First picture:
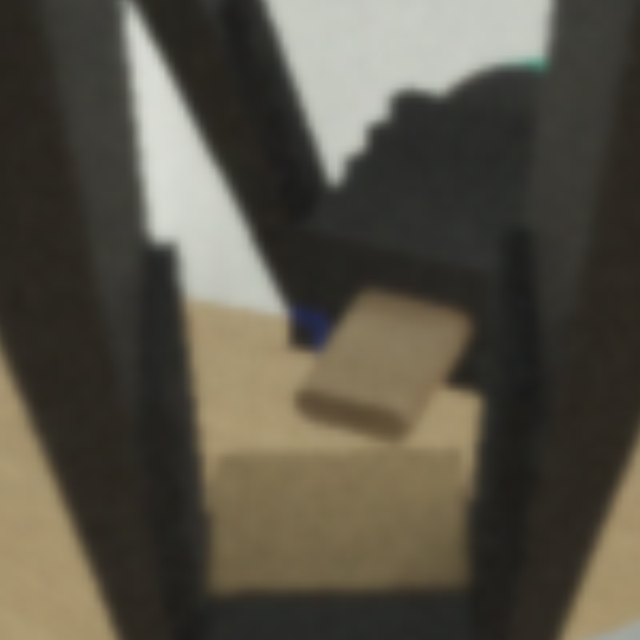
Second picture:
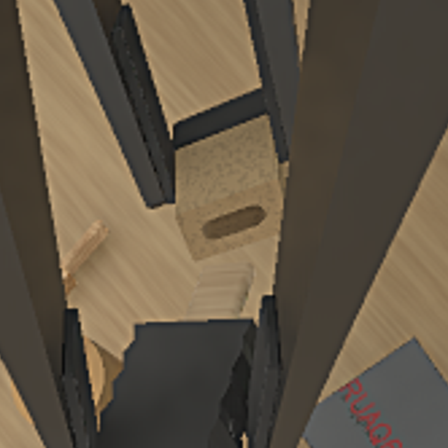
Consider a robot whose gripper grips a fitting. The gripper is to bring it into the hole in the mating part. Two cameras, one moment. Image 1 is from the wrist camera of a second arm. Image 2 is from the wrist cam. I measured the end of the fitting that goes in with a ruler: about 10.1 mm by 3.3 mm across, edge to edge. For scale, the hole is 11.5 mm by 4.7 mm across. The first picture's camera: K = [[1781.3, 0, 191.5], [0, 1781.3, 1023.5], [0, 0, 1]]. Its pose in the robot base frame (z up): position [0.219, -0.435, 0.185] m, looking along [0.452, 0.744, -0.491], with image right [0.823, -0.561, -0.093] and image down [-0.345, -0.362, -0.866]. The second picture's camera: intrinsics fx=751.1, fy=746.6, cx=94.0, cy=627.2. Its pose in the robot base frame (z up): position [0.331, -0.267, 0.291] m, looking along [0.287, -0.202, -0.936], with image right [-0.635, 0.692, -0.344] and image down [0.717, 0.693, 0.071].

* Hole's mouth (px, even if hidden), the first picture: [338, 515]
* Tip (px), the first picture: [351, 416]
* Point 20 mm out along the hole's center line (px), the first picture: [337, 364]
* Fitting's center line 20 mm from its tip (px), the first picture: [433, 285]
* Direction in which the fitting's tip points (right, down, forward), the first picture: [-0.40, 0.74, -0.54]
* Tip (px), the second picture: [229, 269]
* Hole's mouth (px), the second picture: [233, 222]
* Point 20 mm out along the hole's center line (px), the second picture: [239, 311]
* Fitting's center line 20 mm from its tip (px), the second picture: [193, 369]
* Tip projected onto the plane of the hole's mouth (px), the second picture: [226, 220]
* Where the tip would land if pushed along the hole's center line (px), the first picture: [352, 504]

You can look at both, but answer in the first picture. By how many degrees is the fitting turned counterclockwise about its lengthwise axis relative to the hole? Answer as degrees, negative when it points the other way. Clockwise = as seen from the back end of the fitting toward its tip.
4.3

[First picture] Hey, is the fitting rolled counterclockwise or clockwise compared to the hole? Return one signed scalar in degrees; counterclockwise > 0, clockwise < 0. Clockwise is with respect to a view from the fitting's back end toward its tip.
4.3

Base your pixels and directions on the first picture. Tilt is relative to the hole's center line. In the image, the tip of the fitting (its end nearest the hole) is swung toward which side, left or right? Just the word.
left

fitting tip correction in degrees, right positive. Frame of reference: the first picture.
20.7

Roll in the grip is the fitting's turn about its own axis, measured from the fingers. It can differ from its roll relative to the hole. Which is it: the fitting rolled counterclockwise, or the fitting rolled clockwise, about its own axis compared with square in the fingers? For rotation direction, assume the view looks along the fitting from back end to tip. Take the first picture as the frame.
Counterclockwise

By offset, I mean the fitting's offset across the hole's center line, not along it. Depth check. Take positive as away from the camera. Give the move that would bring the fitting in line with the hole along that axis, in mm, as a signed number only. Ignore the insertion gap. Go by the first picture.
+1

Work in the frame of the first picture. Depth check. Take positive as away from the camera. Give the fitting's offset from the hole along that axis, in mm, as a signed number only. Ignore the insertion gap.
-1

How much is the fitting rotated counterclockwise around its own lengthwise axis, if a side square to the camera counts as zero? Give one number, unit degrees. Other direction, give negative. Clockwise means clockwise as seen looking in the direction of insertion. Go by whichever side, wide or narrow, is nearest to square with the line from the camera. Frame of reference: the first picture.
-23.1

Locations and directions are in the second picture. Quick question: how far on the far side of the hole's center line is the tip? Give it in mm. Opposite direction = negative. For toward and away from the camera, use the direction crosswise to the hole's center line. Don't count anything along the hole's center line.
-1
